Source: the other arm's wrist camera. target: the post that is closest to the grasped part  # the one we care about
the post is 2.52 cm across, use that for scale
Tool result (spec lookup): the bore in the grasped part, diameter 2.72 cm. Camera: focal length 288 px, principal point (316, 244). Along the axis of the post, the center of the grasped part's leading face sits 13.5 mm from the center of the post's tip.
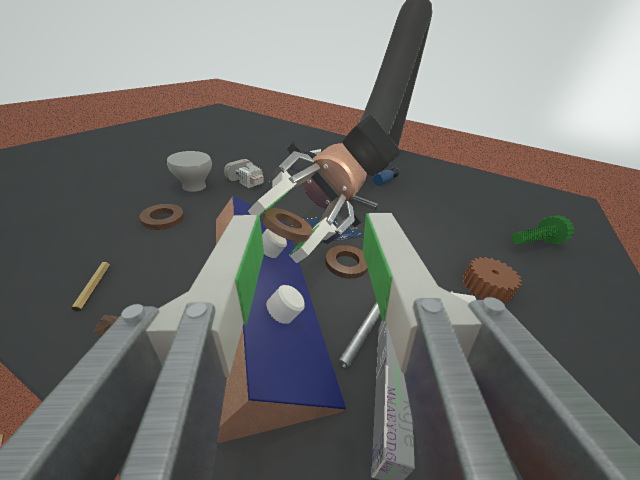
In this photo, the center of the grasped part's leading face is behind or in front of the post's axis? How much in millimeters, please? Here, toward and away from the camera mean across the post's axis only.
Hard to tell from this view: somewhere between 11.0 mm in front and 0.0 mm. I'd look again from closer, or from another side.
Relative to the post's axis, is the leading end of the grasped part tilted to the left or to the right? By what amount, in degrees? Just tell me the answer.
right, 15 degrees
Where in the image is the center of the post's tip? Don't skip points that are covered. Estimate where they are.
(277, 236)
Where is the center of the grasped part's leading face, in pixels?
(285, 227)
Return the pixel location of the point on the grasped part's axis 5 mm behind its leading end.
(287, 223)
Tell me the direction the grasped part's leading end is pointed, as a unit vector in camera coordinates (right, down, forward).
[-0.42, 0.83, 0.38]
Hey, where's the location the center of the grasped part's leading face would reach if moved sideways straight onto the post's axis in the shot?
(285, 226)
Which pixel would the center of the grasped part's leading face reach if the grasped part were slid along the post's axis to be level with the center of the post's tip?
(277, 237)
